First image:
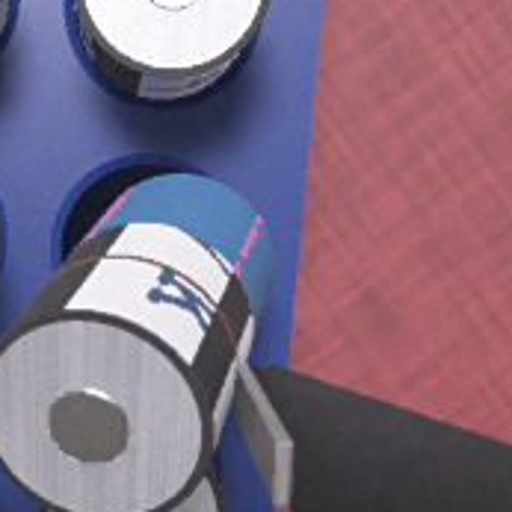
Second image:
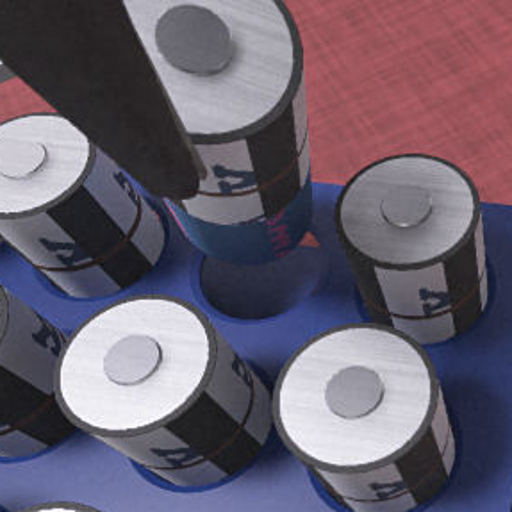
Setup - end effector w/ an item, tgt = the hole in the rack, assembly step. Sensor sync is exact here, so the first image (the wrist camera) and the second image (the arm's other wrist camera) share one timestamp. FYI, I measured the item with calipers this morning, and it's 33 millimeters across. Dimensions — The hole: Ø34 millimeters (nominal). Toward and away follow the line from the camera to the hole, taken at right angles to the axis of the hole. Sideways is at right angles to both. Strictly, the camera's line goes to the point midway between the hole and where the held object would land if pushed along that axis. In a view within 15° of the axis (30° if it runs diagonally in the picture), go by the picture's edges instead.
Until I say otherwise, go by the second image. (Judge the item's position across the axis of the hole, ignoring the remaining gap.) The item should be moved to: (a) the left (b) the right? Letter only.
a
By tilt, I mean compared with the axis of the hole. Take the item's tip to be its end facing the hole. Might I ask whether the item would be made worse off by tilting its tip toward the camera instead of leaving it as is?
No
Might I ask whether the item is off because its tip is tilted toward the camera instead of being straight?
No
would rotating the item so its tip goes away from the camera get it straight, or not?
no
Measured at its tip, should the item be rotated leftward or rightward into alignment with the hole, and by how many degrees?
Rightward, 5°
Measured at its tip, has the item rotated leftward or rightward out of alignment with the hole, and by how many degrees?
Leftward, 5°
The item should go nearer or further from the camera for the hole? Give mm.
Nearer, 4.2 mm.
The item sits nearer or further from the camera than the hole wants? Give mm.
Further, 4.2 mm.
